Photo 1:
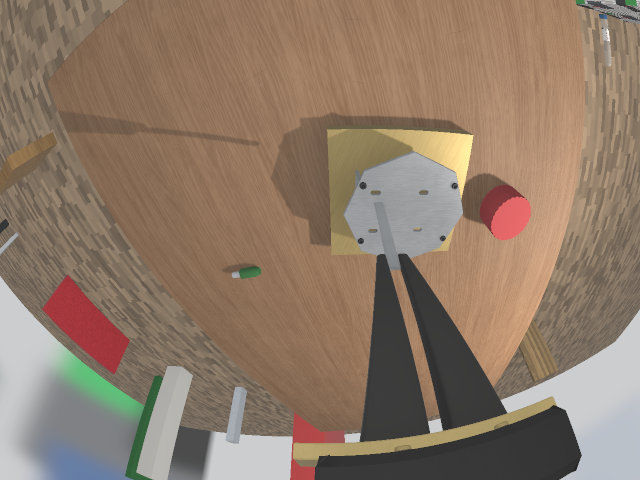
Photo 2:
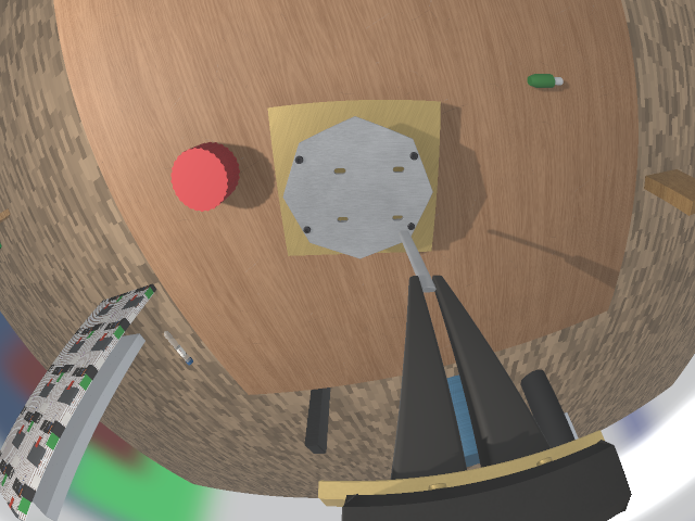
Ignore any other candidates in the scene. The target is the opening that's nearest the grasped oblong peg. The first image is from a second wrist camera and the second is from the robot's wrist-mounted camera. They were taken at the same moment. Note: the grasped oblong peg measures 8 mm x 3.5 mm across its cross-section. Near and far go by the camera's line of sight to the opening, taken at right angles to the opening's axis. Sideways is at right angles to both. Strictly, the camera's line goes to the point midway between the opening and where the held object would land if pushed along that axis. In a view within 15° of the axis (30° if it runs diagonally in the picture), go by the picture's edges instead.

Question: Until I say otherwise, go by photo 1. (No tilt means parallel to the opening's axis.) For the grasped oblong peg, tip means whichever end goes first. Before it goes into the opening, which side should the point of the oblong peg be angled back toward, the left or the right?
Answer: It should be angled back toward the left.

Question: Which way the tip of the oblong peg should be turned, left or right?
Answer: It should be turned to the left.

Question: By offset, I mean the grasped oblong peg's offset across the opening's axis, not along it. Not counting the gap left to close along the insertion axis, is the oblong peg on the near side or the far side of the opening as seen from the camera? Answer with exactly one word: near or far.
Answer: near
